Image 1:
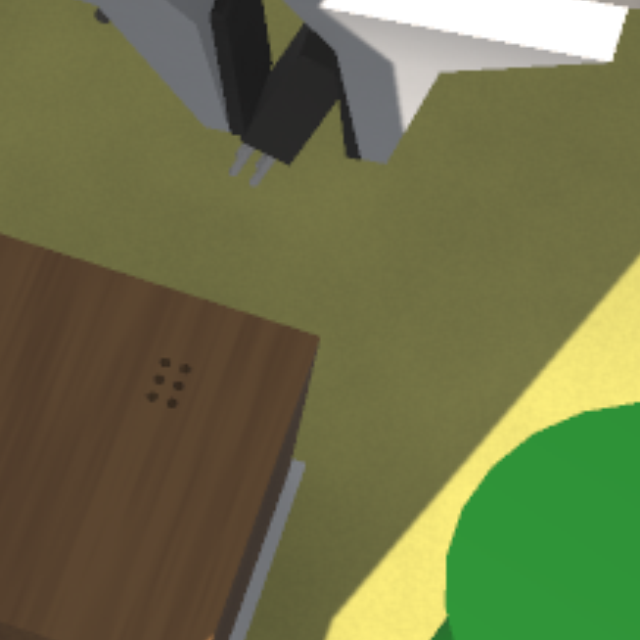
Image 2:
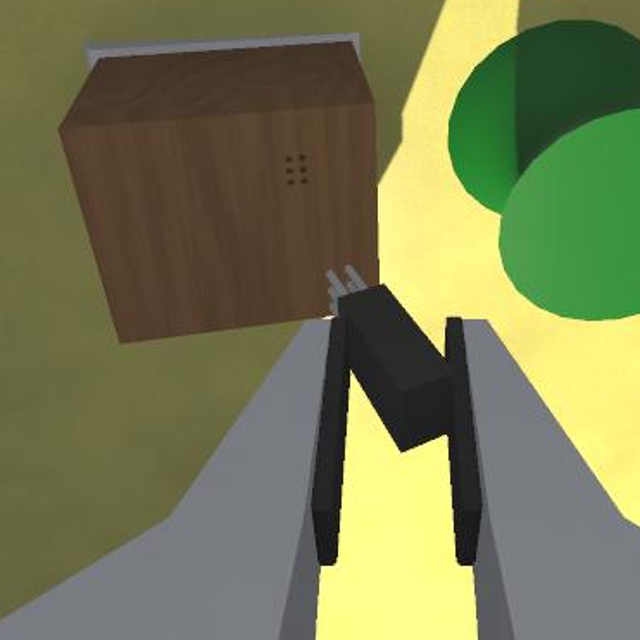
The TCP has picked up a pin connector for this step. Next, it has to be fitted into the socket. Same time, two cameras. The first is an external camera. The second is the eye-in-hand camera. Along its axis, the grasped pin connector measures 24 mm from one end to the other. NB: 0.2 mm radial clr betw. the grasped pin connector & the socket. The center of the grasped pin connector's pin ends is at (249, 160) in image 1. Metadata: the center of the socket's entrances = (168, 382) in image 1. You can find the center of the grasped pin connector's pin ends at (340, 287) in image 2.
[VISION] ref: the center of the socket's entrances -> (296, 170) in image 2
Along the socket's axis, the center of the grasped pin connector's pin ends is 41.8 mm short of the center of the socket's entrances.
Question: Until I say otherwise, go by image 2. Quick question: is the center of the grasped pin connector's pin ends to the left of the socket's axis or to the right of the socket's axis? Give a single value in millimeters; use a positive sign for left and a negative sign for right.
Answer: -4

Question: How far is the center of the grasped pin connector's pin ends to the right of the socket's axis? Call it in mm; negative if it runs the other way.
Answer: 4

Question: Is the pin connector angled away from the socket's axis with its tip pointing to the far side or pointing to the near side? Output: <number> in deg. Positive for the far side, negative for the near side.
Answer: 4

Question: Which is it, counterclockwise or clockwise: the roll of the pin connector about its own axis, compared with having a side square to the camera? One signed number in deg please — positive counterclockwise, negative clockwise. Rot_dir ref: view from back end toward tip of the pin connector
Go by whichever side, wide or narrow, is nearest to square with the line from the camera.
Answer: -24
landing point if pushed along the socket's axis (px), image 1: (215, 351)
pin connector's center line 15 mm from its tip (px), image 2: (388, 356)
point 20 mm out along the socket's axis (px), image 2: (303, 231)
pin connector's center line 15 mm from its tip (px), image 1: (301, 87)
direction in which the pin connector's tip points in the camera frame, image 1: [-0.31, 0.50, 0.81]
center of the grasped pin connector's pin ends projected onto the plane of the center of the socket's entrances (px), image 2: (315, 140)

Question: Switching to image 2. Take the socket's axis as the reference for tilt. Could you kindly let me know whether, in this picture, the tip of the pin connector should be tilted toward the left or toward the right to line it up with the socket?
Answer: The tip should be tilted toward the right.

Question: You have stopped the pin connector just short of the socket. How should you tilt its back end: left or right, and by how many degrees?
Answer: Left, 15°
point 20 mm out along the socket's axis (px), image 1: (182, 296)

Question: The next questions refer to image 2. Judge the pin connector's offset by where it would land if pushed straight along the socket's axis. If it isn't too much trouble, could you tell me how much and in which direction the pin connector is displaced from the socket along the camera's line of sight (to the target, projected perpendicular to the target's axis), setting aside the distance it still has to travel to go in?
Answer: 6 mm toward the camera

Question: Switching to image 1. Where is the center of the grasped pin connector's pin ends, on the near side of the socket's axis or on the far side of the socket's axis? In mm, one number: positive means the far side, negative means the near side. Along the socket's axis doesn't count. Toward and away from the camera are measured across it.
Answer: 5
